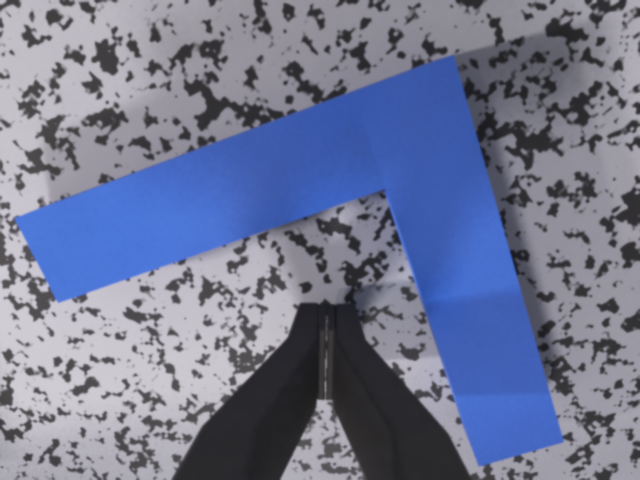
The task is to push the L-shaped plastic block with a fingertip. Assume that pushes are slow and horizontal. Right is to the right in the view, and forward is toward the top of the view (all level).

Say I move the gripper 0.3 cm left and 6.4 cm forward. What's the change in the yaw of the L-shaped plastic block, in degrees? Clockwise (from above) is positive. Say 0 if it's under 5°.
19

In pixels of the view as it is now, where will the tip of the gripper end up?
[315, 105]

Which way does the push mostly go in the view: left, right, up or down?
up

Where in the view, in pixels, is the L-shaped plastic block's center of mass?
[345, 237]

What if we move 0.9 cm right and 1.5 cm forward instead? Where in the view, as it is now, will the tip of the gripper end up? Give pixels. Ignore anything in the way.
[359, 289]
